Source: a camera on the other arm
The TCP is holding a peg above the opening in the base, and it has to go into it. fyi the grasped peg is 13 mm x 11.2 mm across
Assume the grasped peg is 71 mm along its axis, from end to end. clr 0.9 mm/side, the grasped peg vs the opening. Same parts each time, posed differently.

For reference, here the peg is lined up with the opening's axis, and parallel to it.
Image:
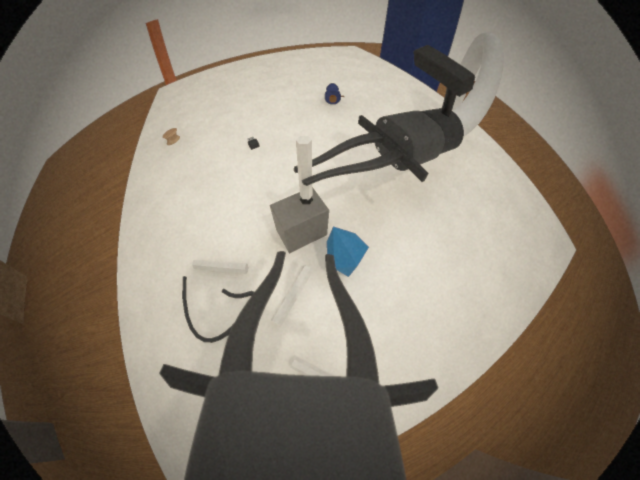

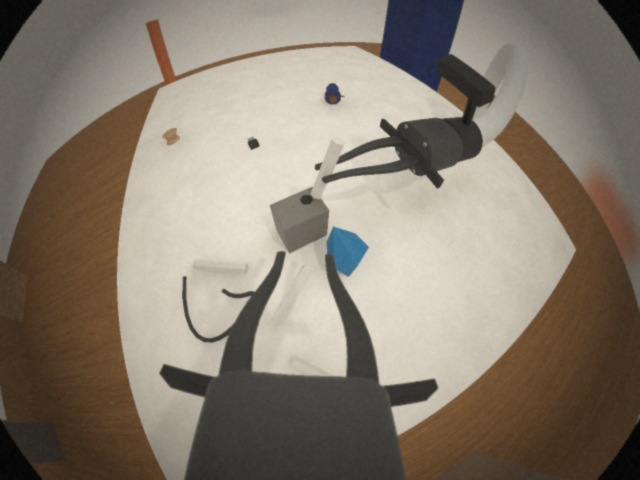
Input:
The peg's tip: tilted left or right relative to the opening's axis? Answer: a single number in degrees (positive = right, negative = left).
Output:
-15
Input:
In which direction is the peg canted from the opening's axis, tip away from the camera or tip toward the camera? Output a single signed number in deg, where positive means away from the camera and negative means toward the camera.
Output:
-4
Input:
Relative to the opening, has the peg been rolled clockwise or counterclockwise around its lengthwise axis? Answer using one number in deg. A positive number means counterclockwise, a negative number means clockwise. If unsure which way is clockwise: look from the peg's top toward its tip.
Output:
4
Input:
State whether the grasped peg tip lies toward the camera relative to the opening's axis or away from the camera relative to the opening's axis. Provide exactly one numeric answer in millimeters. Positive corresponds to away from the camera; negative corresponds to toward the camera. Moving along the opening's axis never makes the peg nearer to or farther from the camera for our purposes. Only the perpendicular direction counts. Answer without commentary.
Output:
5
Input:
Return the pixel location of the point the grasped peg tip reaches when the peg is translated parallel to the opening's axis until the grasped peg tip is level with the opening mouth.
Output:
(316, 195)
